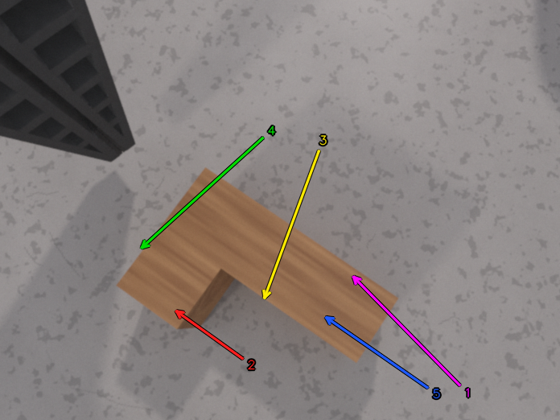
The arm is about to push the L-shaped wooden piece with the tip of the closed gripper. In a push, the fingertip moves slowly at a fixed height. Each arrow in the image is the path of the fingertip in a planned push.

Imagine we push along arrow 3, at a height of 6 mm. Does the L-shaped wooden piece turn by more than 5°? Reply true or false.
true
